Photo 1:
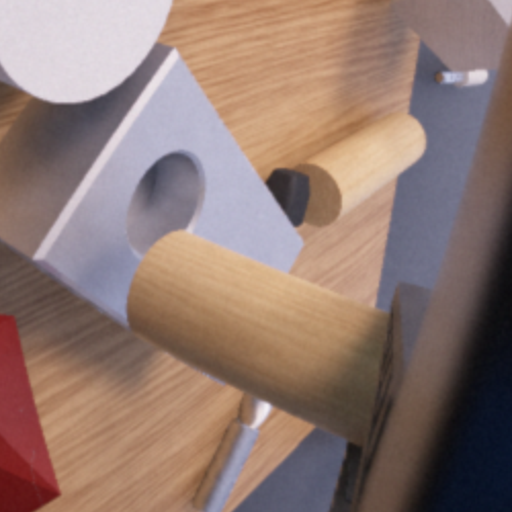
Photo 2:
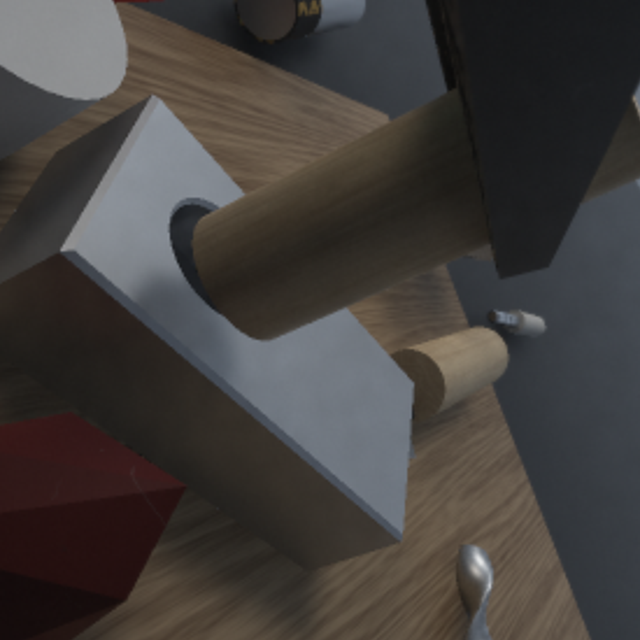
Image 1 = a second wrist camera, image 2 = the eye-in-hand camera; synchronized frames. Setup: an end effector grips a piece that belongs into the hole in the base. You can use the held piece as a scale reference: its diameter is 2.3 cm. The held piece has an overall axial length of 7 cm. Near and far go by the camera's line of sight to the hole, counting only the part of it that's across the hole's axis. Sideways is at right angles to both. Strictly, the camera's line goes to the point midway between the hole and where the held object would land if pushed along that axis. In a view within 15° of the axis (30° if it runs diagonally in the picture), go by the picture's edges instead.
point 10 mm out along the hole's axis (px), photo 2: [263, 239]
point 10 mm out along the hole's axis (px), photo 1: [204, 223]

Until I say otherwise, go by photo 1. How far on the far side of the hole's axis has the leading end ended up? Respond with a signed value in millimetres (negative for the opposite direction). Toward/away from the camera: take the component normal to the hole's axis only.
-5.6
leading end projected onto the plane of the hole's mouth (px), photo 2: [190, 302]
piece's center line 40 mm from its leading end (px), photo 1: [350, 369]
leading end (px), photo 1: [166, 286]
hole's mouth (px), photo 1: [168, 207]

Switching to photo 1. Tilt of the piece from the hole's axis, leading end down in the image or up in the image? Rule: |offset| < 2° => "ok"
ok
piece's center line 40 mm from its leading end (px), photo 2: [449, 180]

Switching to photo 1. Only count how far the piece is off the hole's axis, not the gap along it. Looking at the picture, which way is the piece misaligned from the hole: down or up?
Down

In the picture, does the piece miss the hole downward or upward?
It misses downward in the picture.
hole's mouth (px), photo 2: [221, 259]
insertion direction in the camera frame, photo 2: [-0.89, 0.33, 0.31]
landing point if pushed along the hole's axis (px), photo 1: [123, 263]
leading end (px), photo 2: [243, 277]
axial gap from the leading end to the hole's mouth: 11.8 mm
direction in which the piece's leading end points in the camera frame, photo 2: [-0.90, 0.34, 0.28]

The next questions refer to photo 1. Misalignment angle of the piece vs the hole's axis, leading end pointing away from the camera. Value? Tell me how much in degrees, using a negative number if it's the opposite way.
-1

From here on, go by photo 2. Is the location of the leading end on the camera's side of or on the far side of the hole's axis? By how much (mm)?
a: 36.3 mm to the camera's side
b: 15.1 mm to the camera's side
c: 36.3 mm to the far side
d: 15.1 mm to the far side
b
